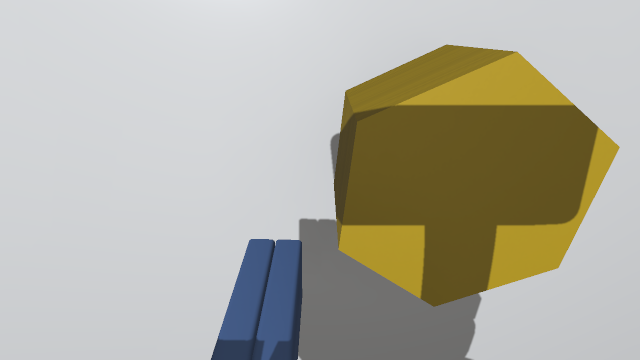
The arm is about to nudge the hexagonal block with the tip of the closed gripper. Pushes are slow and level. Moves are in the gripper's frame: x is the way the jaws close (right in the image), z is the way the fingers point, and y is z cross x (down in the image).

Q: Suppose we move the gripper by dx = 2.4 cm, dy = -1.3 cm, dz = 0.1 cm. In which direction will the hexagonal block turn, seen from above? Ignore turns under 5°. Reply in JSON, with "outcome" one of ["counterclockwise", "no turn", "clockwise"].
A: {"outcome": "no turn"}

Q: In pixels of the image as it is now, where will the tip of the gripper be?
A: [378, 226]

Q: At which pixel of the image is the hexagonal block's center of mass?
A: [440, 169]

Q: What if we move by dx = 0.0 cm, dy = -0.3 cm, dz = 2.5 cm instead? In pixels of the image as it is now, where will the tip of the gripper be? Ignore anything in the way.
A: [287, 204]

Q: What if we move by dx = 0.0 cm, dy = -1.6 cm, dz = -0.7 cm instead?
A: [270, 235]

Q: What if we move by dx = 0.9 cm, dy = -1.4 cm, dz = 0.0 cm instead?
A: [313, 223]

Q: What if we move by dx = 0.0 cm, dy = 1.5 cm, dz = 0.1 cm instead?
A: [280, 305]

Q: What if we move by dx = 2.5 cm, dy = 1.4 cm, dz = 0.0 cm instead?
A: [372, 310]
